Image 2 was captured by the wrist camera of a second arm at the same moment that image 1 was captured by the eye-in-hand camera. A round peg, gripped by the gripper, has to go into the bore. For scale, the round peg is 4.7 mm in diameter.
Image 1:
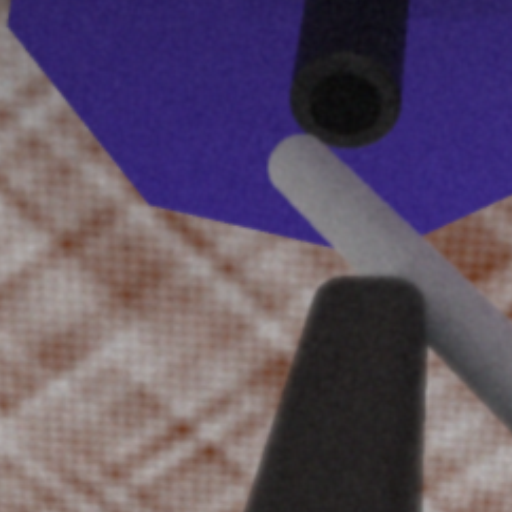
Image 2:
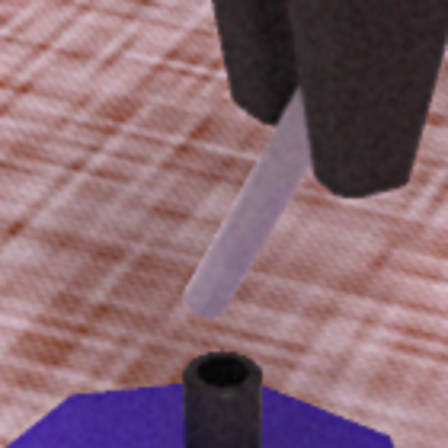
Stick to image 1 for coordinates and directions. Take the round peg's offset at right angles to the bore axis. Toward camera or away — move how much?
1.1 mm toward the camera.
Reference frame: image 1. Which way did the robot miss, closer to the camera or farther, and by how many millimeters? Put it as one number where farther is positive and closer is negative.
+1.1 mm
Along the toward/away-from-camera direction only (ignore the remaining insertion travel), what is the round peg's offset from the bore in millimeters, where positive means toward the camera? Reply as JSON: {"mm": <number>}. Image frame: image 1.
{"mm": -1.1}
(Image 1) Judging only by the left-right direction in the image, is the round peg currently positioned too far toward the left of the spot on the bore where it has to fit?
Yes
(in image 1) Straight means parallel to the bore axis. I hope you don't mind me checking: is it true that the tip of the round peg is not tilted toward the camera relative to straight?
Yes
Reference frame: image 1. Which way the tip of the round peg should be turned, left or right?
It should be turned to the right.
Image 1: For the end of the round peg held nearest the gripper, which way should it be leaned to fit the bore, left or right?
left
